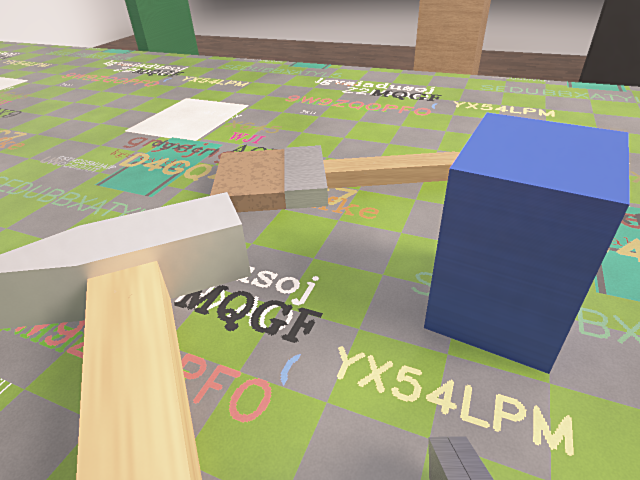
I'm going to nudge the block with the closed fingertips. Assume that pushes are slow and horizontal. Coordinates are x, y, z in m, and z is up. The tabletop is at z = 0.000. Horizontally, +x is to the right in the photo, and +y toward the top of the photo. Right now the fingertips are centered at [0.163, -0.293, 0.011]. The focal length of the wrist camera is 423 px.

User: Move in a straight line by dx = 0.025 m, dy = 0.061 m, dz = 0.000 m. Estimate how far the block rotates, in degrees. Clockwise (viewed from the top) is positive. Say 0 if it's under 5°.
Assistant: 8
